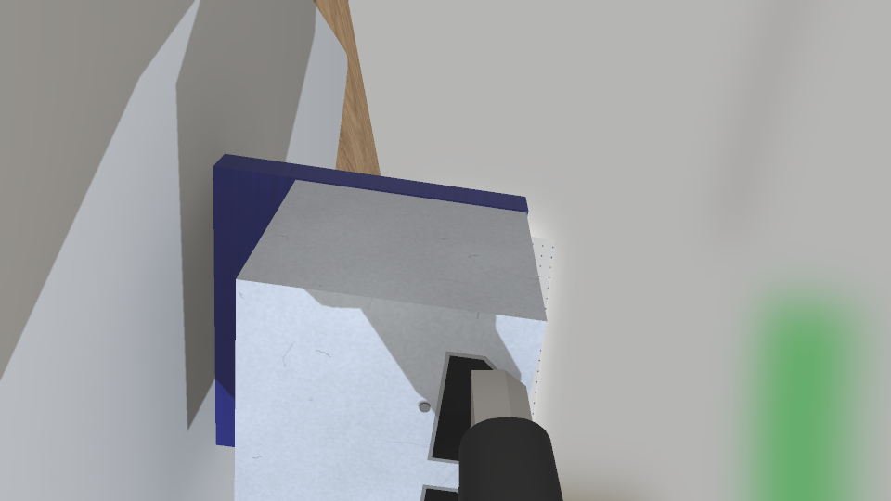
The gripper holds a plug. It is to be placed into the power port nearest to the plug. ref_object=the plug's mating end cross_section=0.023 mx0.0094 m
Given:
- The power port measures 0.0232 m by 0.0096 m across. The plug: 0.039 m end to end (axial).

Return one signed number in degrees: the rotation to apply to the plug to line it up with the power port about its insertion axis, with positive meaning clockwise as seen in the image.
8

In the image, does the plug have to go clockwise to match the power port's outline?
Yes.

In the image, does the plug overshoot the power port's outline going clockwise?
No.

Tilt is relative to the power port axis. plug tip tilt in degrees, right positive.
-2

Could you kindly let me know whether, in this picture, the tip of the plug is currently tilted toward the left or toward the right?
The tip is tilted toward the left.

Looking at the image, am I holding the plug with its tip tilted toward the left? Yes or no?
Yes

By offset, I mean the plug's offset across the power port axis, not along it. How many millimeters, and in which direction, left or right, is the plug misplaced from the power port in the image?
5.2 mm, right

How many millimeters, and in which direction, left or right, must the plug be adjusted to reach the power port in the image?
5.2 mm, left

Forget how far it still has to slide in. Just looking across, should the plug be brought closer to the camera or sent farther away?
closer

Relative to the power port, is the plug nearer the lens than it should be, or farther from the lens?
Farther
